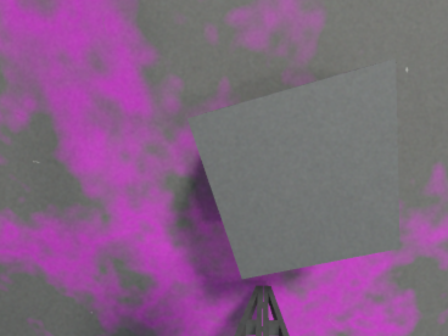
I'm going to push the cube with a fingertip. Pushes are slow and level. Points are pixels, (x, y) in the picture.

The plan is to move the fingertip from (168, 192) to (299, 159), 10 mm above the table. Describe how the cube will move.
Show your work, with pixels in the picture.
In the picture, it goes mostly right.
The center of mass is at (296, 168). Projected to the push's height, it's at (293, 160).
The push's line passes through the center of mass.
Pushing right, through the center of mass, slides it with almost no turn.
Answer: It slides along with almost no turn.
